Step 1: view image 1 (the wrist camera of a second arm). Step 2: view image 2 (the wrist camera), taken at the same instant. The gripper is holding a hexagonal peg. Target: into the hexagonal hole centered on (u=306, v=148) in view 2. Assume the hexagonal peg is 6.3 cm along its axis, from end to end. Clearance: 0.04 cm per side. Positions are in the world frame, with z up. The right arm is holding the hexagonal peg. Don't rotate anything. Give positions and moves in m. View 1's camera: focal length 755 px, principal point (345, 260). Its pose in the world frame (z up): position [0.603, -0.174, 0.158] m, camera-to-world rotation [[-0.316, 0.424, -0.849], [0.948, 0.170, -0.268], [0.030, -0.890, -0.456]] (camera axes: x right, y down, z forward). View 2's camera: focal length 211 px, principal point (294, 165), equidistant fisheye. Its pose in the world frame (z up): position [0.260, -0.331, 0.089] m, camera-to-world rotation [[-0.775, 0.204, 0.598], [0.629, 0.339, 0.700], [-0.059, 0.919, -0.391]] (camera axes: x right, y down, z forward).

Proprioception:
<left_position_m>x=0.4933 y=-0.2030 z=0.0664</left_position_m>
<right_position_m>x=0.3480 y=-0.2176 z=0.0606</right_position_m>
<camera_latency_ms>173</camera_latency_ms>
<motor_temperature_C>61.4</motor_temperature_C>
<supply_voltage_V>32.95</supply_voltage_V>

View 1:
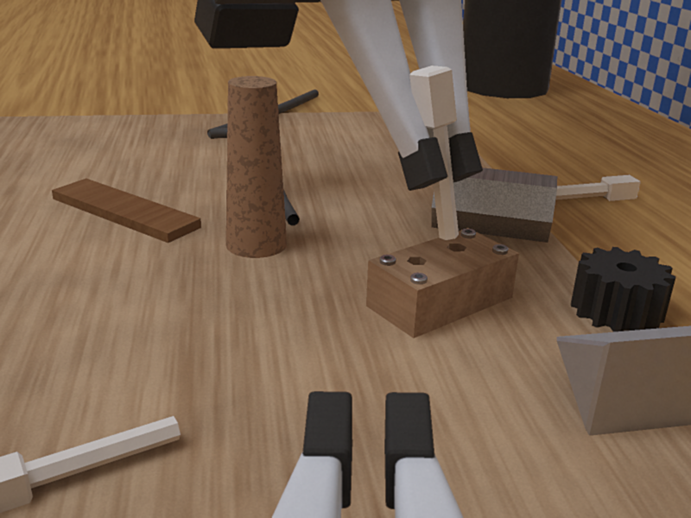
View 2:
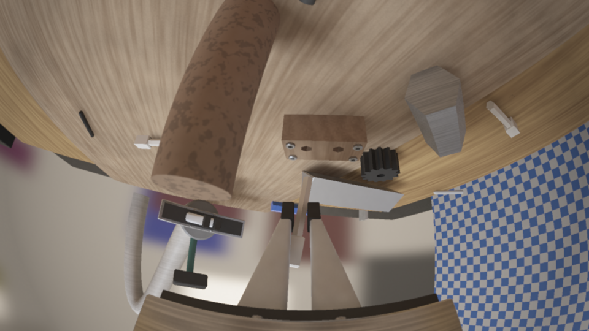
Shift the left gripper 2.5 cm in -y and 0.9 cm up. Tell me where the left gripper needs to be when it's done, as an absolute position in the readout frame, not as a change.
x=0.4933 y=-0.2280 z=0.0754
